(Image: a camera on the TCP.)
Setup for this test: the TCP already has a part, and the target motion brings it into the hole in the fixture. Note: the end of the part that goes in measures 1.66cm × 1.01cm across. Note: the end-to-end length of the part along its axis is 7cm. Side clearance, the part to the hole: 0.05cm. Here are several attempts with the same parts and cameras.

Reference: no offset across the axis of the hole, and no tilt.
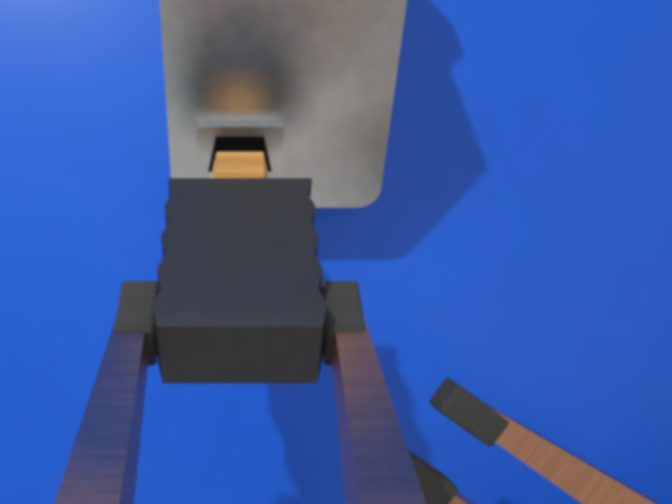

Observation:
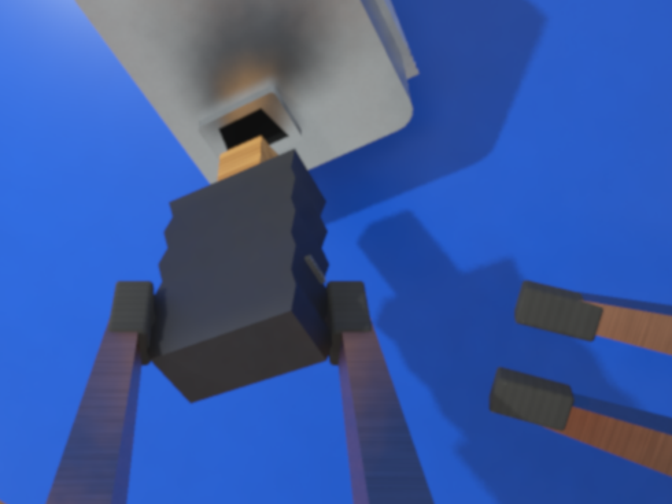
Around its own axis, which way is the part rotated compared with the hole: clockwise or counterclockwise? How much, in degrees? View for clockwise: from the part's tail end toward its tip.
clockwise, 1°
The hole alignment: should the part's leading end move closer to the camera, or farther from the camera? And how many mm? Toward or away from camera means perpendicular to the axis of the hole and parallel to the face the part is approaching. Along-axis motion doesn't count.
closer, 3 mm
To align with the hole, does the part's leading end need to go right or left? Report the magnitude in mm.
0 mm
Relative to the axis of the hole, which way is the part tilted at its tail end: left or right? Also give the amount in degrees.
0°
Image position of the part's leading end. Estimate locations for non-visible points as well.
[249, 158]
